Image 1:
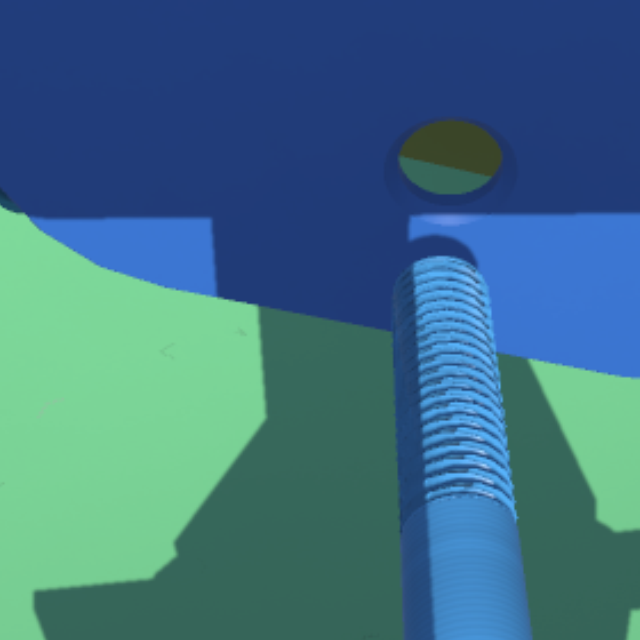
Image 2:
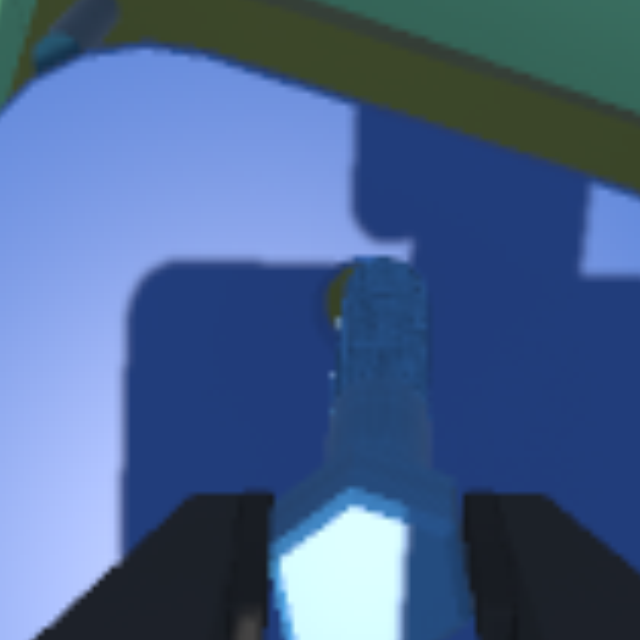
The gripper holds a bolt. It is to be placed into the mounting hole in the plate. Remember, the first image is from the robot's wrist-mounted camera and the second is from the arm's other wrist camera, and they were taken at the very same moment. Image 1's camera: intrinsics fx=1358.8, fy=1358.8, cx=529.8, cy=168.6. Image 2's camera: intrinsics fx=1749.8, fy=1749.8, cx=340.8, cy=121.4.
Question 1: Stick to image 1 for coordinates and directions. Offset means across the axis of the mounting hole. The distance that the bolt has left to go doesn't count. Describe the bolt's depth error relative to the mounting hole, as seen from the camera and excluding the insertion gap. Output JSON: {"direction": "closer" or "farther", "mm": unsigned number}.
{"direction": "farther", "mm": 4.9}
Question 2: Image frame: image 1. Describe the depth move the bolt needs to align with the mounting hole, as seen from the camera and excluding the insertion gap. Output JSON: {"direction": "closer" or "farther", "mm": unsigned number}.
{"direction": "closer", "mm": 4.9}
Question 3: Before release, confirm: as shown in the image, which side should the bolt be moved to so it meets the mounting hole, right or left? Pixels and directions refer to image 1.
Right
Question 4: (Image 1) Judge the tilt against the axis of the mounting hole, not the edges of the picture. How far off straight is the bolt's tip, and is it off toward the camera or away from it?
3°, away from the camera
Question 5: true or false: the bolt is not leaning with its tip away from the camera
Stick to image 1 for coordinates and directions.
false
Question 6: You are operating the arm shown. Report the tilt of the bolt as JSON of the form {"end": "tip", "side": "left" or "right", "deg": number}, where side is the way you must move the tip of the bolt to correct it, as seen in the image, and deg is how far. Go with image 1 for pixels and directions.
{"end": "tip", "side": "right", "deg": 2}
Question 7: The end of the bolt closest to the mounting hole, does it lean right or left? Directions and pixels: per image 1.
It leans left.
